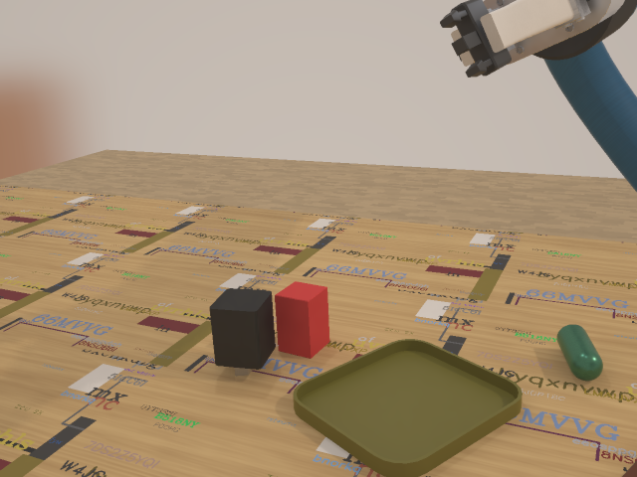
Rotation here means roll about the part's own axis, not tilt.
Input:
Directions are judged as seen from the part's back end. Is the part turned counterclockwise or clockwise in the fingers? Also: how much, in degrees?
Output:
5° clockwise

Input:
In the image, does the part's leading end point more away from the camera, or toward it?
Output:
toward

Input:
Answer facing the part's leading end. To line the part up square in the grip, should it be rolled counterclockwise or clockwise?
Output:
clockwise

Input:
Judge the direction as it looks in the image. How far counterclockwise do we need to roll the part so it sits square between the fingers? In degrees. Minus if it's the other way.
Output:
-5
